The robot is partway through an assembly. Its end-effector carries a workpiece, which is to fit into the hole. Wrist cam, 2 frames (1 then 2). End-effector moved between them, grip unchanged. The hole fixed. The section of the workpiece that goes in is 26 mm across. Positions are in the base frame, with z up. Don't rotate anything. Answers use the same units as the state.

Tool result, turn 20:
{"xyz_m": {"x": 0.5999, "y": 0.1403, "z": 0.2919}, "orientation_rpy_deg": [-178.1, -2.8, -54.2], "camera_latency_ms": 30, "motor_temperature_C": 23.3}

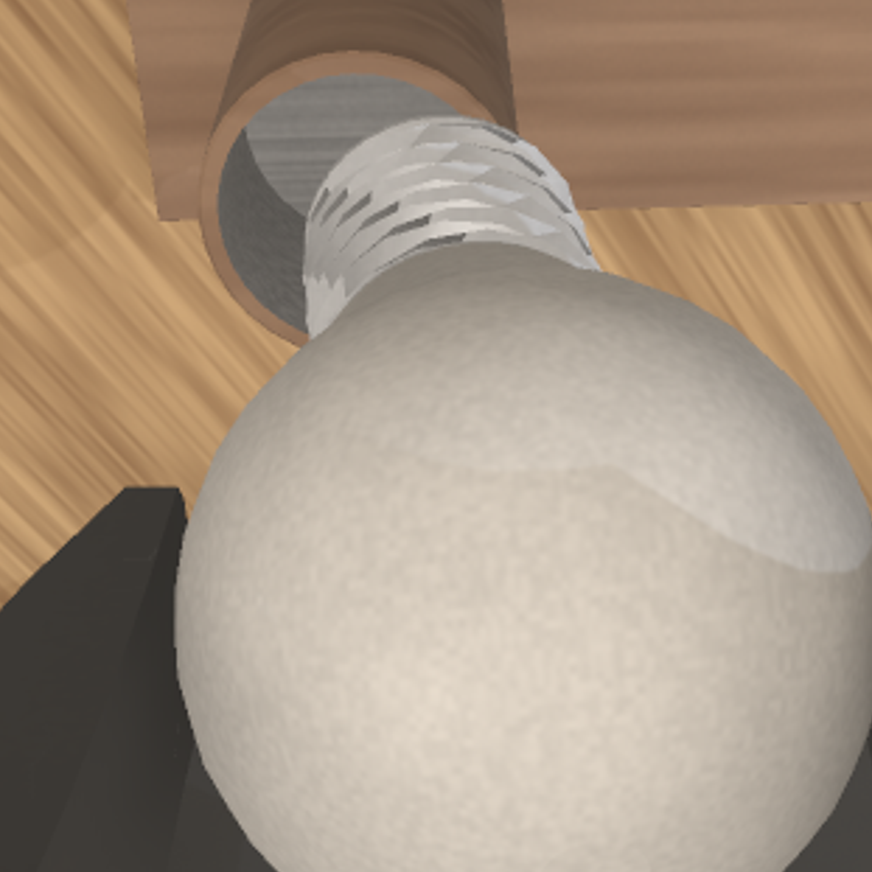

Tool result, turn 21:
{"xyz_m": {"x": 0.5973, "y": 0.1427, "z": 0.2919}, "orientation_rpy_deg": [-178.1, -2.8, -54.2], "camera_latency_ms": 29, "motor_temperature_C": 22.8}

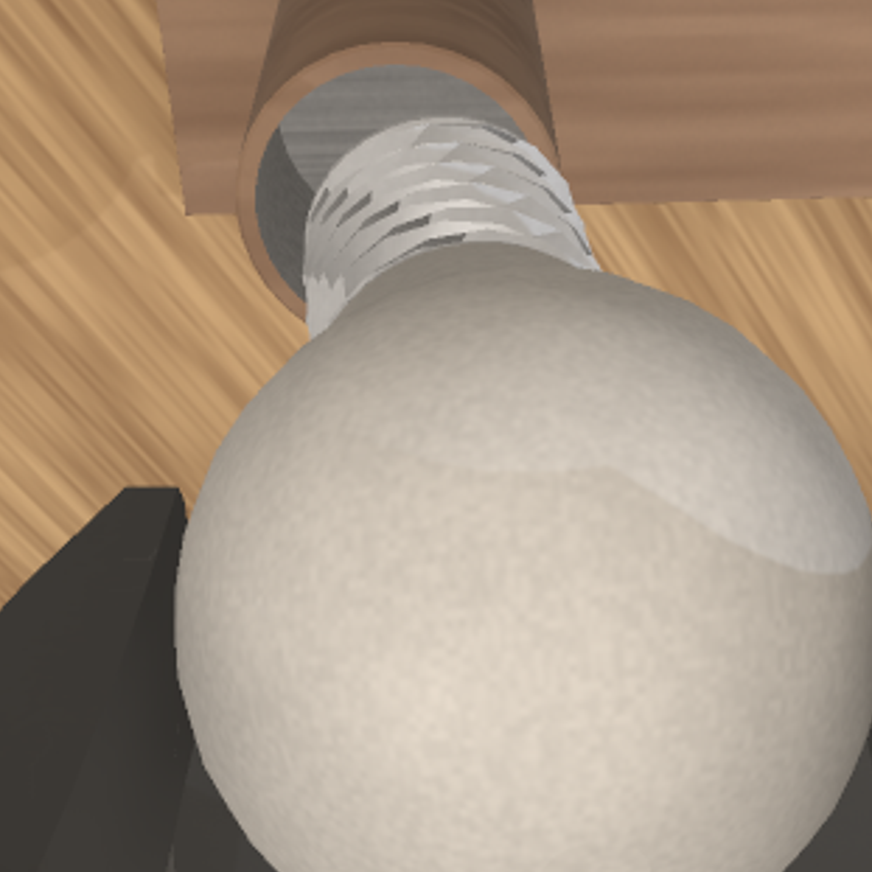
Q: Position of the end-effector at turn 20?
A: {"x": 0.5999, "y": 0.1403, "z": 0.2919}

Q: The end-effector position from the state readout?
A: {"x": 0.5973, "y": 0.1427, "z": 0.2919}
